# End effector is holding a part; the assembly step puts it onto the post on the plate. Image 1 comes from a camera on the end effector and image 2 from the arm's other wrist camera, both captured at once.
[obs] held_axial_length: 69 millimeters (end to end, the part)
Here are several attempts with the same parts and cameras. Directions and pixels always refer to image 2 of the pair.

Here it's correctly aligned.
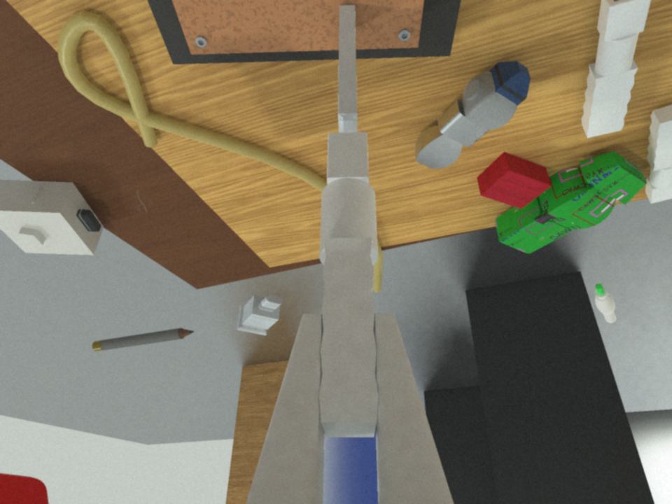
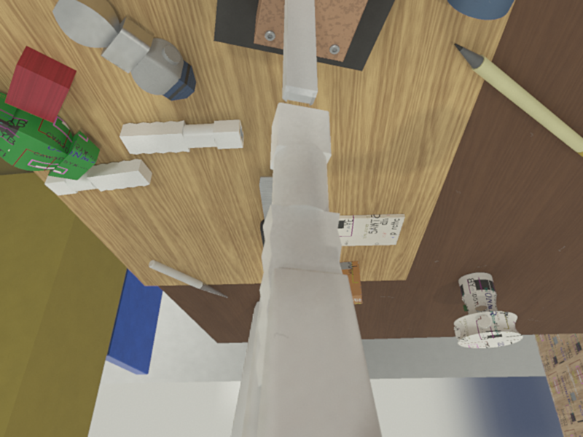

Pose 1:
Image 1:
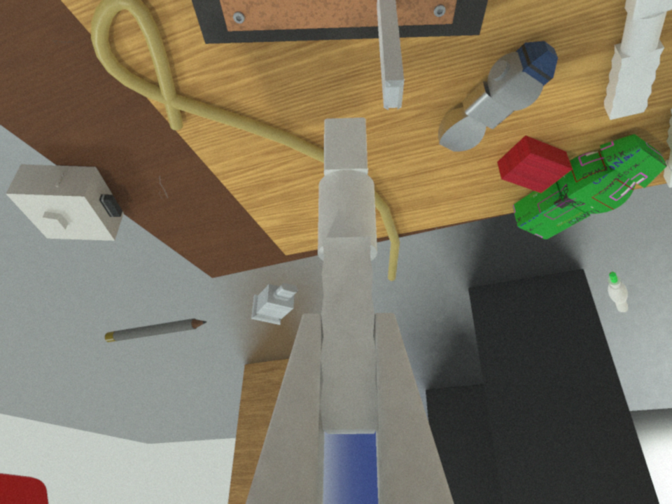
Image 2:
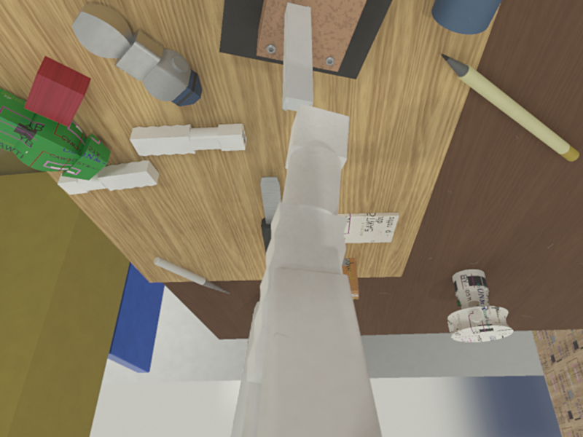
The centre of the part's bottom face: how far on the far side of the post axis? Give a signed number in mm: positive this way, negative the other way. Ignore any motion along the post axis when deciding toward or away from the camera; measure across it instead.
-12

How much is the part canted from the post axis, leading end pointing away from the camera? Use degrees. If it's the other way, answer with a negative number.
1.3
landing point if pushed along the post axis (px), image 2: (318, 77)
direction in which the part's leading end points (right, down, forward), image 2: [0.12, -0.84, 0.53]

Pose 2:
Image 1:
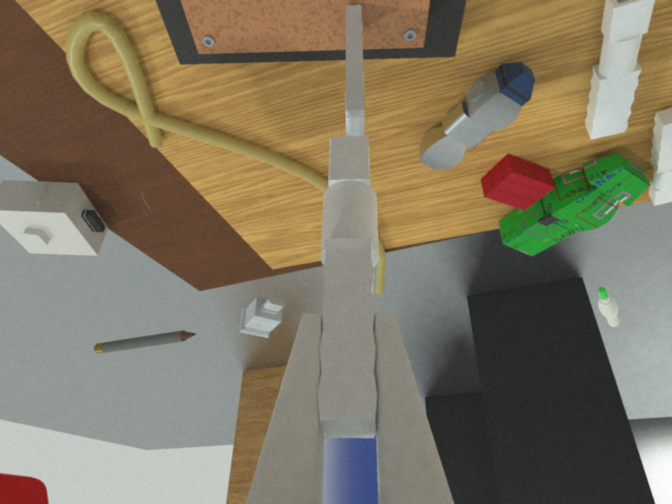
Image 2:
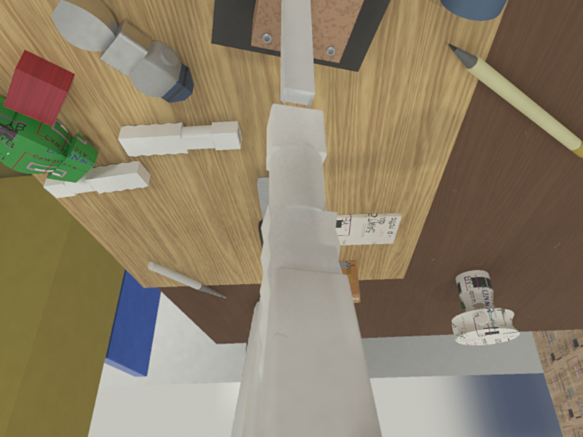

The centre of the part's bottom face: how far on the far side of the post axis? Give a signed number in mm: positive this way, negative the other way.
-2

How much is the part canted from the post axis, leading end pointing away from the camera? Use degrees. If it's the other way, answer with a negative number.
0.0
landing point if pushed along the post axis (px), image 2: (294, 95)
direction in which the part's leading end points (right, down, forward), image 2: [-0.02, -0.85, 0.52]
